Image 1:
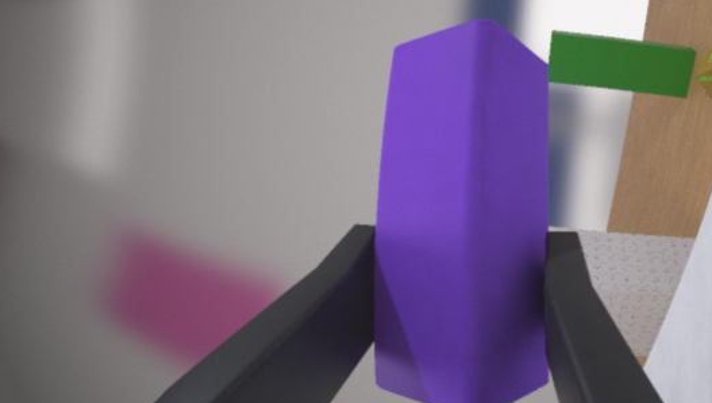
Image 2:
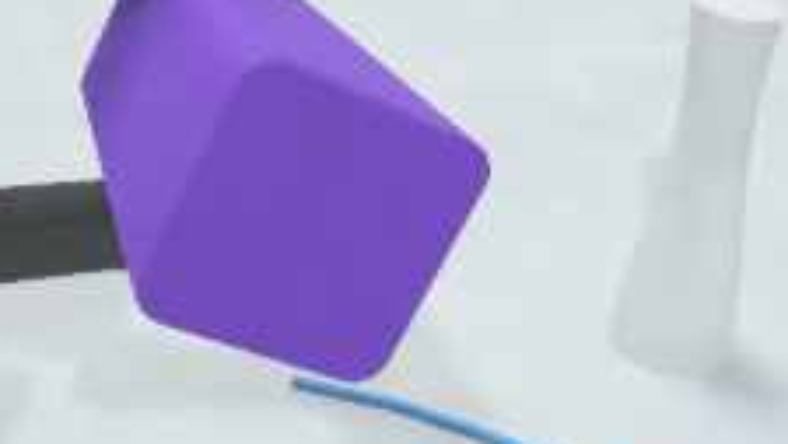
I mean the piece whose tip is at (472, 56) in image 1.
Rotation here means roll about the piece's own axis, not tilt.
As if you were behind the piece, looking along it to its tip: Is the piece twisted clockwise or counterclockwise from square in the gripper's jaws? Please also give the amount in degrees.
26.3 degrees counterclockwise

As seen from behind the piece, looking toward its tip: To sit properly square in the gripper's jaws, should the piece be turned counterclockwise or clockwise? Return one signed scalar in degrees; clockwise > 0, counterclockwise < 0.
+26.3

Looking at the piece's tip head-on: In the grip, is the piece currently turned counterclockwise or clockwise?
Clockwise

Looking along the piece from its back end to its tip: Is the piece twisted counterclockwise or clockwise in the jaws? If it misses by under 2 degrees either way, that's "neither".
Counterclockwise
